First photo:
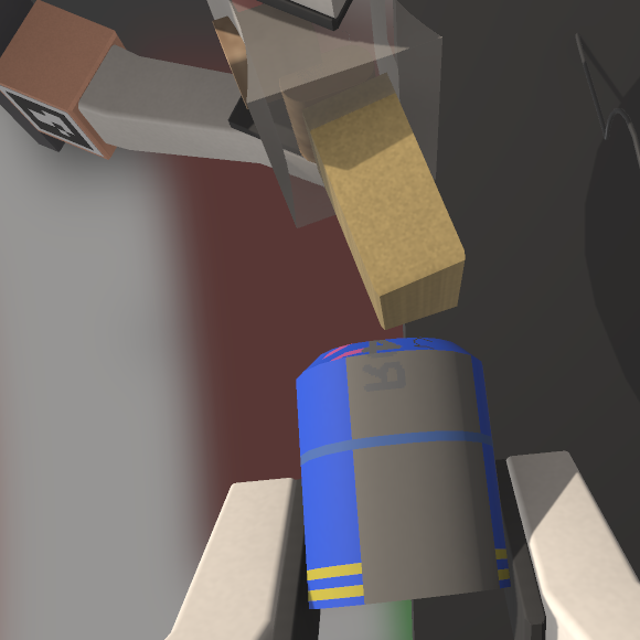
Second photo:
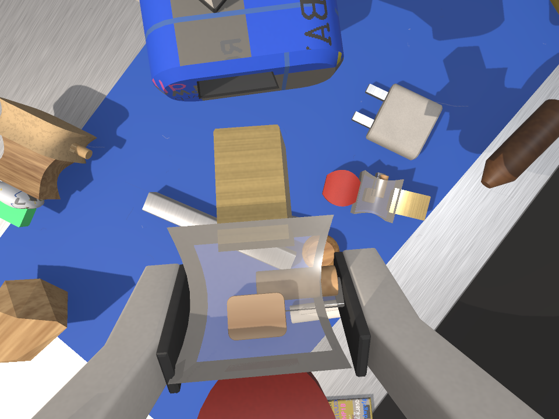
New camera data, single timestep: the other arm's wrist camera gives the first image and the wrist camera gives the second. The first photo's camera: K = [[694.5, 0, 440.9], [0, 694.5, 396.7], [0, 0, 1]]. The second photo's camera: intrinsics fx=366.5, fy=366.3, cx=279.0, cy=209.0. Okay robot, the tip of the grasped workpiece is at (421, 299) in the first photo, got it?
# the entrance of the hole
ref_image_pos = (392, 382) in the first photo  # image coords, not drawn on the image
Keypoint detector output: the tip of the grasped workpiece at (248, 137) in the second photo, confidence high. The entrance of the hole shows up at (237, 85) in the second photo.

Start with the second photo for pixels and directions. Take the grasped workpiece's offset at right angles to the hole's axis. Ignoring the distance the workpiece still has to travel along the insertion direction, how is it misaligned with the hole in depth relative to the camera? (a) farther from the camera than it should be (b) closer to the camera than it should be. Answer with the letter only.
a

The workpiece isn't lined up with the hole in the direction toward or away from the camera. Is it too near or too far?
Too far

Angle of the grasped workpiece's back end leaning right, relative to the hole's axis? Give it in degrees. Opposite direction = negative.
-4

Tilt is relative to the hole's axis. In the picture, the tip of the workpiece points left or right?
right

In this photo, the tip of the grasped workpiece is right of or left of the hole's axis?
Right

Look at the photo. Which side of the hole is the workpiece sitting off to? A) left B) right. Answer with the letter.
B

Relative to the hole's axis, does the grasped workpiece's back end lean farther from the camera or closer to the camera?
Closer

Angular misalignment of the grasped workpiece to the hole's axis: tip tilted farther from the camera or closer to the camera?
Farther
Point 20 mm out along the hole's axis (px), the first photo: (378, 234)
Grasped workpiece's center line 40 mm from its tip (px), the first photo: (313, 40)
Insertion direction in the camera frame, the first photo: [0.11, 0.96, -0.25]
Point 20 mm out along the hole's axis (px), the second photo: (250, 175)
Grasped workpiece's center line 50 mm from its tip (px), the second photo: (262, 364)
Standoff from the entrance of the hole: 10.7 mm
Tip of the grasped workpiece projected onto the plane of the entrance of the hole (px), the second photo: (241, 91)
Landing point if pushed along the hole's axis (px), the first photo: (430, 380)
